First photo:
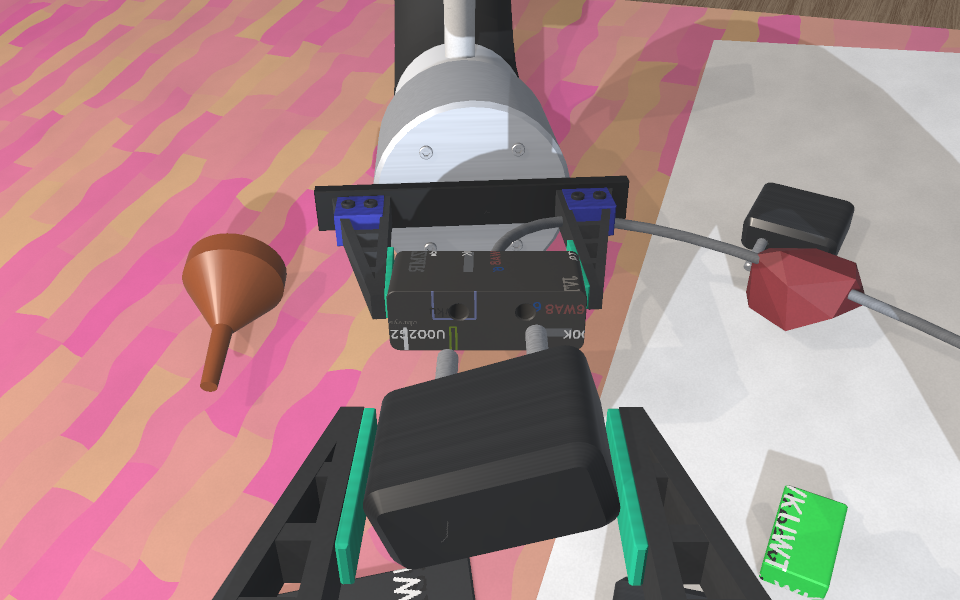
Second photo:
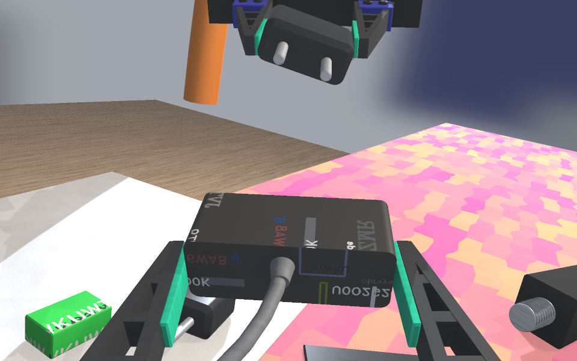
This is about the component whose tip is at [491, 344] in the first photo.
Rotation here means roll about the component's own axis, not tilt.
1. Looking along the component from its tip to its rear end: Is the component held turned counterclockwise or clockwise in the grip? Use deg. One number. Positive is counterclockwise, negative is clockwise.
-18.5
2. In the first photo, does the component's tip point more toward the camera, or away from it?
Away
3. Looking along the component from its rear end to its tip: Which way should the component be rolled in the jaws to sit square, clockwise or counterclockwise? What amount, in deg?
Clockwise, 18.5°
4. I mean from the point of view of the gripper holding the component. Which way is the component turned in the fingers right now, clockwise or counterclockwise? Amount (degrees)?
Counterclockwise, 18.5°
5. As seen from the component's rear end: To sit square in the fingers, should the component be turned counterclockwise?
No
